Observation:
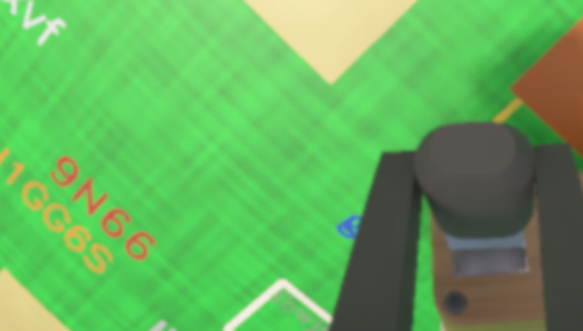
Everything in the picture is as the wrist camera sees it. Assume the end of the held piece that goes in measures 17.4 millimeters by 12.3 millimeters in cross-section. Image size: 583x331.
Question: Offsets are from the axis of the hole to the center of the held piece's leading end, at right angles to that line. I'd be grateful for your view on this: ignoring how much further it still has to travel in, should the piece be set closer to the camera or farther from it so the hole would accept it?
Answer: closer

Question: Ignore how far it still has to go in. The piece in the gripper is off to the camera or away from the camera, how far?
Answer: Away from the camera, 3.0 mm.

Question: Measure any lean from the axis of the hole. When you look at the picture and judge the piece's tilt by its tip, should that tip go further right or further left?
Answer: The tip should go further left.

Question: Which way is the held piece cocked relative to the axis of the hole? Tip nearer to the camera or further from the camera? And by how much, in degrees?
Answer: Further, 4°

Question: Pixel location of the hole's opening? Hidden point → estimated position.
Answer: (488, 249)

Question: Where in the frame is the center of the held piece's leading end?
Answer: (486, 224)

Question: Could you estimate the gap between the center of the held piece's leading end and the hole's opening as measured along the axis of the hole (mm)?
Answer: 11.0 mm

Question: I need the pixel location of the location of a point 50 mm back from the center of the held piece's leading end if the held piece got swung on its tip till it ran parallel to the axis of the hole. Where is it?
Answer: (479, 131)

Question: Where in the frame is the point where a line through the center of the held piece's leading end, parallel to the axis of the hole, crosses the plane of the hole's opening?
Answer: (487, 238)

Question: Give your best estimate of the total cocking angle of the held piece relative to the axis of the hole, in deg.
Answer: 4°
